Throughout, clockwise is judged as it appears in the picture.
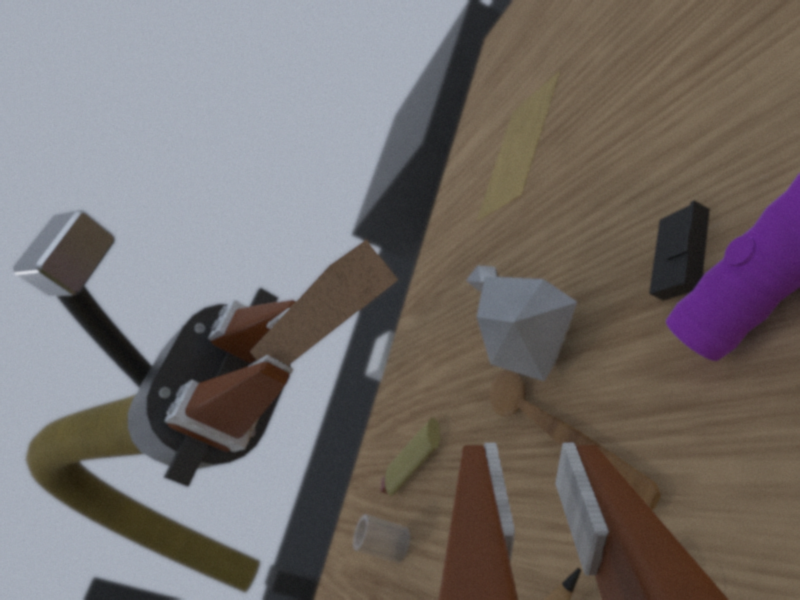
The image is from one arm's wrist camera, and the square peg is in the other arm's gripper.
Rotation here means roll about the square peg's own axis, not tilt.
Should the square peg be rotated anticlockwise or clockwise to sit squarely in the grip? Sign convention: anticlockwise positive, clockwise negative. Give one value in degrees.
26.9
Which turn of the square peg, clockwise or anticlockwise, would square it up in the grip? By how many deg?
26.9° anticlockwise
